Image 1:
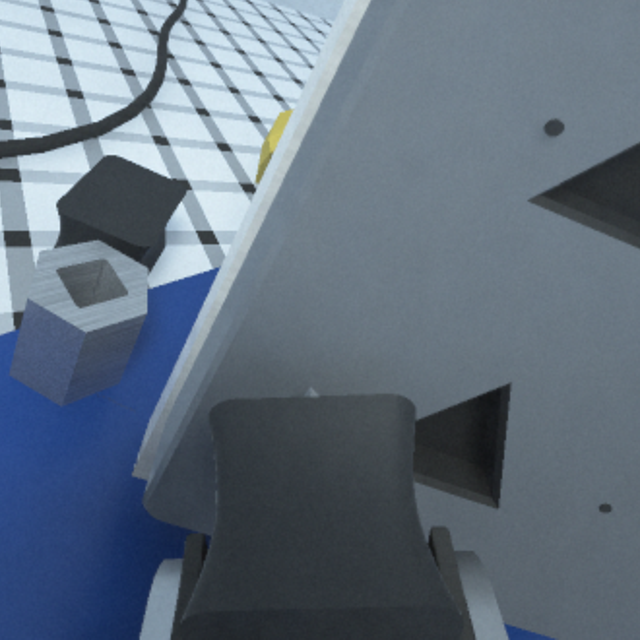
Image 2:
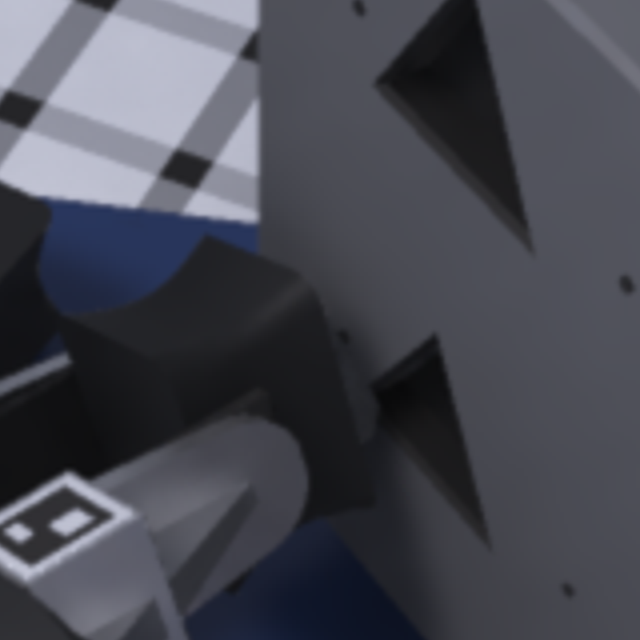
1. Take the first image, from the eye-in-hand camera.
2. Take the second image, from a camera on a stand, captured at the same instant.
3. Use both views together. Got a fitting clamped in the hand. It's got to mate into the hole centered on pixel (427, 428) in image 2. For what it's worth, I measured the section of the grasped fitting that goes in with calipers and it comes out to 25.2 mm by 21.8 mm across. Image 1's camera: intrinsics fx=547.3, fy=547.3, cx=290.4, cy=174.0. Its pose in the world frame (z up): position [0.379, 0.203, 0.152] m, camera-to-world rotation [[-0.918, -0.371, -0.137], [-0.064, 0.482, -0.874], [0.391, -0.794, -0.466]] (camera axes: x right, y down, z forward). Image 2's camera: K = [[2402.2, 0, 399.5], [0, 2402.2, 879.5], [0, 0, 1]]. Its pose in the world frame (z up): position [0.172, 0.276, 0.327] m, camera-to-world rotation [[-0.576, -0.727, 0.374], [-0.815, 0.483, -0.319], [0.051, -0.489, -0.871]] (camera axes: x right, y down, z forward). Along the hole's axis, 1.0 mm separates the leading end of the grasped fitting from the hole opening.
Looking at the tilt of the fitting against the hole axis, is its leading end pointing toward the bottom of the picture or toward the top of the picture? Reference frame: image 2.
up

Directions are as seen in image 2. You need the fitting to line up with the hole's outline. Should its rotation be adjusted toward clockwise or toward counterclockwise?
It should be adjusted toward clockwise.

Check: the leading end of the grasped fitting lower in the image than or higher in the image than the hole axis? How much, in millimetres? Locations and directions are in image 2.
higher, 14.9 mm

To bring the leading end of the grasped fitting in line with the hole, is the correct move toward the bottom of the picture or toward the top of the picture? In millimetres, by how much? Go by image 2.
down, 14.9 mm

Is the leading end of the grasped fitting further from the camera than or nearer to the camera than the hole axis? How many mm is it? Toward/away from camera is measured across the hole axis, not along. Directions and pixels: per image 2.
further, 15.8 mm

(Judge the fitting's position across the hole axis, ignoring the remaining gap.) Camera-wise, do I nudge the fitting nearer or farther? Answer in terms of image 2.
nearer

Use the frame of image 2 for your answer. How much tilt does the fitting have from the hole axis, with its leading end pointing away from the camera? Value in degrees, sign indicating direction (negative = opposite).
2

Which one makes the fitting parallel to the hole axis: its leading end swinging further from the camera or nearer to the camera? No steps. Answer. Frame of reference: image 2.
nearer
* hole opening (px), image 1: [445, 452]
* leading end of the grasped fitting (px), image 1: [312, 433]
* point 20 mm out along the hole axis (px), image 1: [474, 596]
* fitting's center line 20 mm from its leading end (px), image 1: [318, 579]
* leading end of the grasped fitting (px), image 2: [327, 350]
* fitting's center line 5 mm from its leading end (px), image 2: [297, 367]
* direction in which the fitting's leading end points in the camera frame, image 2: [0.77, -0.54, 0.34]
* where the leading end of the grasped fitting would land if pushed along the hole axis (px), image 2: [333, 347]
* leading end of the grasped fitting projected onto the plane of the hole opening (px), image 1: [313, 428]

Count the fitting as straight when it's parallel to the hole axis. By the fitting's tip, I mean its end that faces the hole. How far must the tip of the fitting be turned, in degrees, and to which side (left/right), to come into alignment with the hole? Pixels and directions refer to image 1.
4 degrees, right
